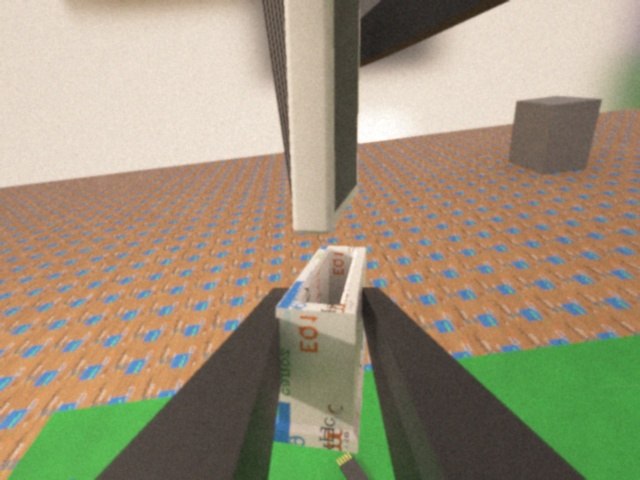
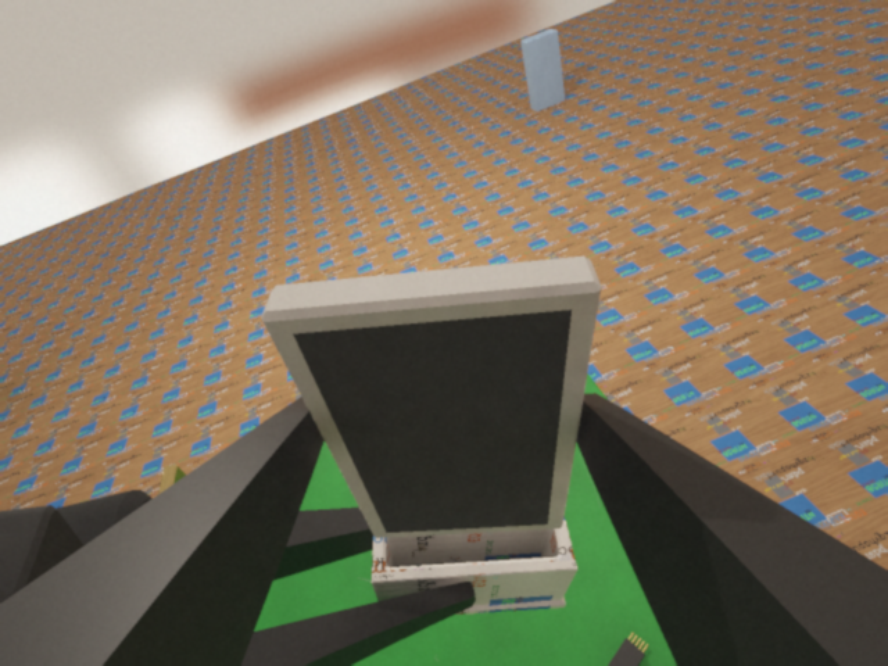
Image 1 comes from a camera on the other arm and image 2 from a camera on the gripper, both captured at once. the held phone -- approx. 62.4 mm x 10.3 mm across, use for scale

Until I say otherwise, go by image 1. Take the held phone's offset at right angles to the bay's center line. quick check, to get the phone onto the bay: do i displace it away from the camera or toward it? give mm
away from the camera, 2.6 mm
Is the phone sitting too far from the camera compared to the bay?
No
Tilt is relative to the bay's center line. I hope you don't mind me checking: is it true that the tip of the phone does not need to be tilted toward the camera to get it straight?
No
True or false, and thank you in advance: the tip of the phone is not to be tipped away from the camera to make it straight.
True
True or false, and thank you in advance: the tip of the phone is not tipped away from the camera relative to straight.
False
